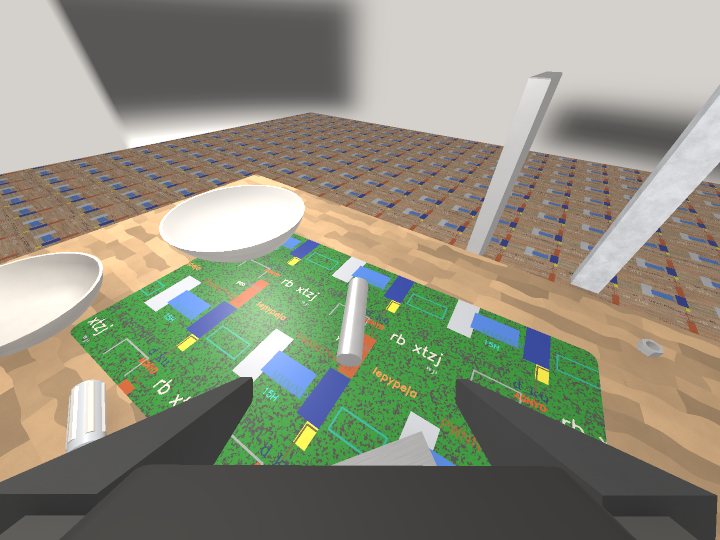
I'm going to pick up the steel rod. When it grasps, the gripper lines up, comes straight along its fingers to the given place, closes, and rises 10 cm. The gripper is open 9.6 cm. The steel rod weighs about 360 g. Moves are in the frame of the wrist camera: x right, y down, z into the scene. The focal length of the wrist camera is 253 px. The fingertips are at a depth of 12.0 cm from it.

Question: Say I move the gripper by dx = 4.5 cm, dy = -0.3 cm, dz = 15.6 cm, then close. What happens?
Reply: A finger hits the steel rod on the way in.
